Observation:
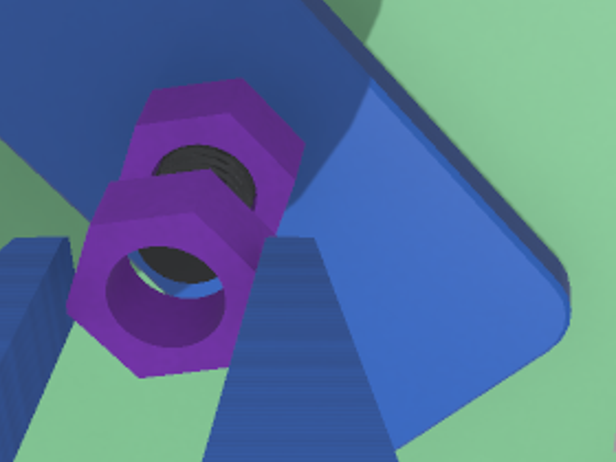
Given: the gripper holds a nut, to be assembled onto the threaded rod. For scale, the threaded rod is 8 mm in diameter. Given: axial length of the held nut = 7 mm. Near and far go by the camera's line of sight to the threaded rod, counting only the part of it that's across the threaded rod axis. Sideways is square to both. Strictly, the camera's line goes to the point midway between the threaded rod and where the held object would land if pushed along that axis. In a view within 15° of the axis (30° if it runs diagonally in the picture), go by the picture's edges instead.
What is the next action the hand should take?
It's lined up and straight, so push it straight on.
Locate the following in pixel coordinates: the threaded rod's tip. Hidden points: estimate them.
(185, 241)
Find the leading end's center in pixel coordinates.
(183, 249)
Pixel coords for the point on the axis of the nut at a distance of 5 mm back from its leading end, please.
(170, 284)
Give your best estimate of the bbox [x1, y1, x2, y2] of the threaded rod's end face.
[134, 195, 236, 285]
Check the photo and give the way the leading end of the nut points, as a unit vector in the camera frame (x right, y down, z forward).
[0.00, -0.52, 0.85]
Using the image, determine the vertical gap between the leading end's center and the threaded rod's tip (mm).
1.1 mm
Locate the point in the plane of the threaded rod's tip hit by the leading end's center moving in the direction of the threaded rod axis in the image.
(185, 242)
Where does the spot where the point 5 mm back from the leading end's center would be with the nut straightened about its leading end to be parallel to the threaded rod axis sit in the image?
(170, 285)
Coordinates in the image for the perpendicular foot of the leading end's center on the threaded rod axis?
(182, 248)
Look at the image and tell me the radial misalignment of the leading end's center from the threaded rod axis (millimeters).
0.1 mm
